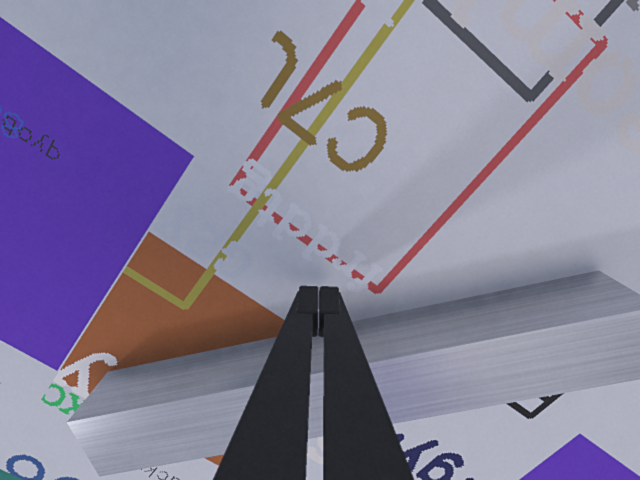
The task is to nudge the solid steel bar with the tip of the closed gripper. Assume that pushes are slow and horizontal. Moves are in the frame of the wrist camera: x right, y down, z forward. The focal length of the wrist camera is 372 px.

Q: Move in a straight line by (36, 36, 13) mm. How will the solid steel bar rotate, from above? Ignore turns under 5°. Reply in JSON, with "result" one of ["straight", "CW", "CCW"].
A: {"result": "CW"}

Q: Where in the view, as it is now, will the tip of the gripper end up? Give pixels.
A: (412, 386)

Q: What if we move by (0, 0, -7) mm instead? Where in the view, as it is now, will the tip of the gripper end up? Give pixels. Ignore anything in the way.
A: (319, 301)
